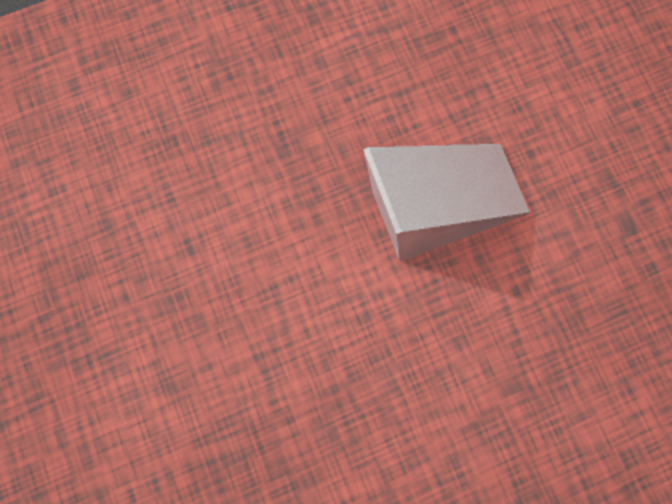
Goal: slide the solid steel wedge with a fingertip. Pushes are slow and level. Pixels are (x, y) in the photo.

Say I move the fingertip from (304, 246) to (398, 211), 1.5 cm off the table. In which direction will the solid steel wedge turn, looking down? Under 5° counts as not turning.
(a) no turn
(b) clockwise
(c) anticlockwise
a
